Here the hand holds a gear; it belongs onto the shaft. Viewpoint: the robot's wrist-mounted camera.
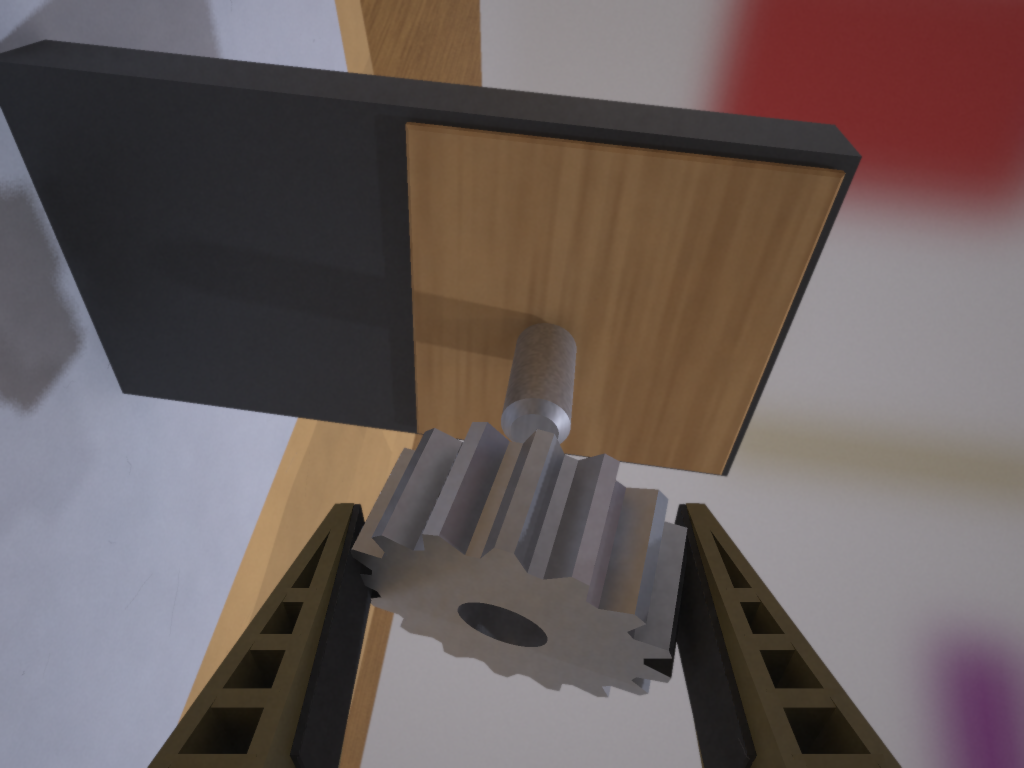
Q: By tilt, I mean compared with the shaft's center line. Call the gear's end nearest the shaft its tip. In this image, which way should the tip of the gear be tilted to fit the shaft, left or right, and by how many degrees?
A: Left, 10 degrees

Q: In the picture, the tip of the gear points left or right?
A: right

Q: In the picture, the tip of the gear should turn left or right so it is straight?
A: left

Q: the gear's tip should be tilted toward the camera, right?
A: no

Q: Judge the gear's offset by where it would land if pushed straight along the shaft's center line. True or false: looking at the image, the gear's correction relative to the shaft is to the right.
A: False

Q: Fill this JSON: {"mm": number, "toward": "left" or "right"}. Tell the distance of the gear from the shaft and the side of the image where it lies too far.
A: {"mm": 2.2, "toward": "right"}
